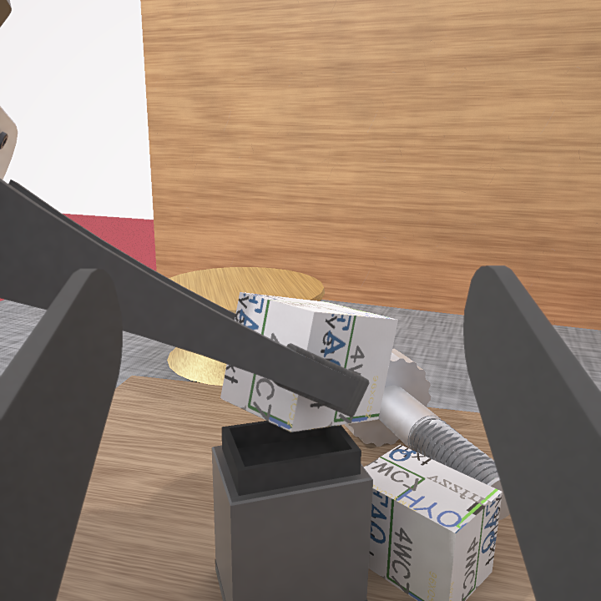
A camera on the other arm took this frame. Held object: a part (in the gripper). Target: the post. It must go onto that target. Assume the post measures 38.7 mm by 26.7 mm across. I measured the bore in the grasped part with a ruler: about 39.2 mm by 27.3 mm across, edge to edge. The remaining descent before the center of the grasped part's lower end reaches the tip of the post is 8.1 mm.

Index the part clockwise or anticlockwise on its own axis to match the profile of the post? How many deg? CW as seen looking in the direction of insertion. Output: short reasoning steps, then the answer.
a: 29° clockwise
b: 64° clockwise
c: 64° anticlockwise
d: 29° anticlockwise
Across its lower end, its midline runs from (268, 395) to (338, 425)
Matched to the post, that would run from (287, 396) to (318, 425)
So it's rolled about 29° anticlockwise
So: a

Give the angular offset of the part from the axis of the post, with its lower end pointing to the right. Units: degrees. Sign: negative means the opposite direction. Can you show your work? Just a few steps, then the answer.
Lower end at (301, 409)
30 mm back along its center line: (319, 318)
If it were straight, that would be at (302, 321)
The difference has a component of 16.8 px to the right
At about 3.19 px/mm, that's 16.8 / 3.19 = 5.3 mm
Its back end leans asin(5.3 / 30) = 10° that way, so its lower end points to the left
So: -10

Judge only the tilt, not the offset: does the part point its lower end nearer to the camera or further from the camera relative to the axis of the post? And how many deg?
12° nearer

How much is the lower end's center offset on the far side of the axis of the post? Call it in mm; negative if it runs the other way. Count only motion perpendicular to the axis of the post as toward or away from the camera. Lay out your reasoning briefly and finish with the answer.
Lower end at (301, 409), post at (288, 438)
Gap along the axis ≈ 8.1 mm
Pushed straight on, it lands at (301, 432)
Its miss has a component of 6.2 px further from the camera
Scale that way ≈ 1.58 px/mm
Offset = 6.2 / 1.58 = 3.9 mm
So: 3.9

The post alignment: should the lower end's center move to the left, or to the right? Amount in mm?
4.0 mm left

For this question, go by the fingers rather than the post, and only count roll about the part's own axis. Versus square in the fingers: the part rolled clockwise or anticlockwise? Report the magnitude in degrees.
28° anticlockwise

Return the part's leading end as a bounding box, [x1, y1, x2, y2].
[220, 392, 378, 432]

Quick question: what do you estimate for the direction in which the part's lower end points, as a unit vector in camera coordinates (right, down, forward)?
[-0.19, 0.98, 0.06]

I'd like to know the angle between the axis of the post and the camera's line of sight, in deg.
60

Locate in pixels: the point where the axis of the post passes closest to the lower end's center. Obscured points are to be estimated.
(289, 415)

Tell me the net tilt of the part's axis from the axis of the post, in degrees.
16
